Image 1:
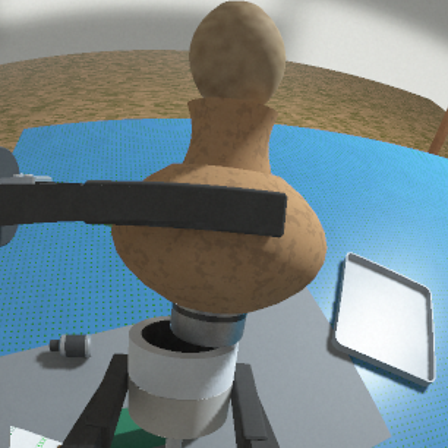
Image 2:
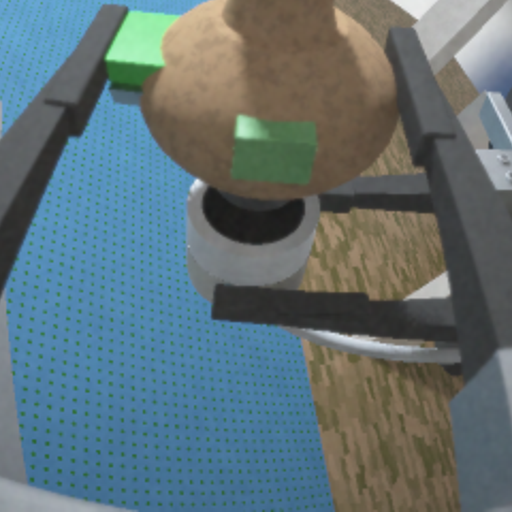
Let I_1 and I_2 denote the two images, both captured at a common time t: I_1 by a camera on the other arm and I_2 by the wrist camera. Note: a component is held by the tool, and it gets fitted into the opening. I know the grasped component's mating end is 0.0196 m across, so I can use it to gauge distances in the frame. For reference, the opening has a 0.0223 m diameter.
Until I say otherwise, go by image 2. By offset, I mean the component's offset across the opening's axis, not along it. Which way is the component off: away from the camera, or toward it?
away
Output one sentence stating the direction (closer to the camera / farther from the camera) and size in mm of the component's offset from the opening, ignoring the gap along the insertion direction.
The component is 5.9 mm farther from the camera.
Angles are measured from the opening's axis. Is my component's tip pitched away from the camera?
No.
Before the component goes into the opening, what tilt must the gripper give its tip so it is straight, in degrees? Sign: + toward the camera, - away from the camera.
-2°
